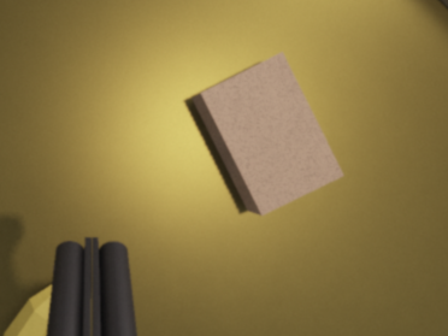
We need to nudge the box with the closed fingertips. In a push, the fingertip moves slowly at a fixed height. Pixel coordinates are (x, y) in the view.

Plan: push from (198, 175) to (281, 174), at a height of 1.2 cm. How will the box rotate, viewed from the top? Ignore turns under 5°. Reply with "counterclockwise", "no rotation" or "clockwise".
counterclockwise
